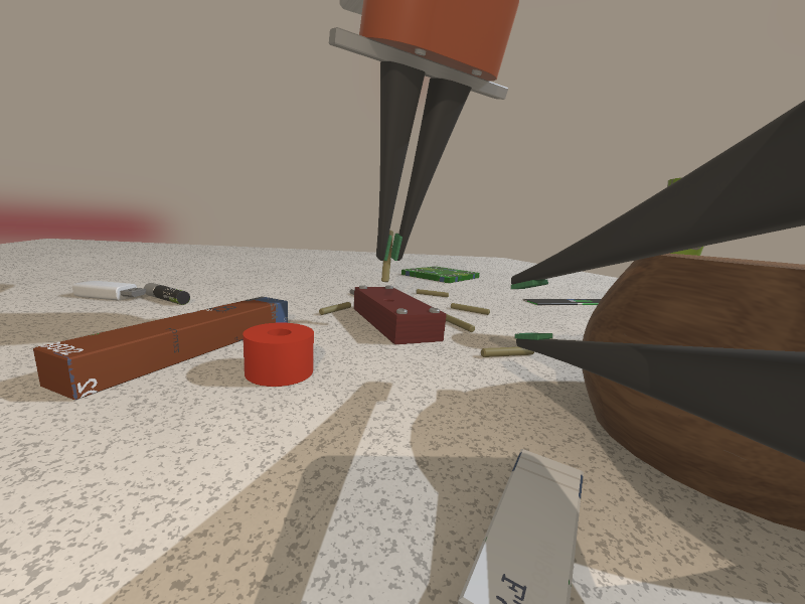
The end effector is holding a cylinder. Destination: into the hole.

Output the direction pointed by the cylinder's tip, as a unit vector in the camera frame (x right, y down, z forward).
[-0.09, 0.99, 0.05]
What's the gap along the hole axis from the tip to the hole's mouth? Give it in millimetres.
13.3 mm
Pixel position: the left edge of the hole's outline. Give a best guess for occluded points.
[383, 299]
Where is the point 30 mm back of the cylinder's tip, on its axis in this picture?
[389, 236]
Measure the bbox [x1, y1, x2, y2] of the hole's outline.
[383, 299, 393, 301]
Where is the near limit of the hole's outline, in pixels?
[388, 301]
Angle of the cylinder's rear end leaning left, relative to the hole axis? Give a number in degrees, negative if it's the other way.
-1
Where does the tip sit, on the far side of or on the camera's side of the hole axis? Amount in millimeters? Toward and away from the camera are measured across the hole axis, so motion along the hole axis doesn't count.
Hard to tell from this view: probably between 12.0 mm to the camera's side and 3.0 mm to the far side. A closer look or another angle would help.
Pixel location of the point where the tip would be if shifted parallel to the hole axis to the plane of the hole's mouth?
[383, 301]
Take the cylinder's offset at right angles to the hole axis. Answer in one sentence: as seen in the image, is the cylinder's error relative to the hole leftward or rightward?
Its error is leftward.
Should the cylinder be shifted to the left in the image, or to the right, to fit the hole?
It should be shifted to the right.
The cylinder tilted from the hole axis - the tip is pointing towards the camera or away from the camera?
towards
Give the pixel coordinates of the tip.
[385, 282]
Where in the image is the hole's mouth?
[388, 300]
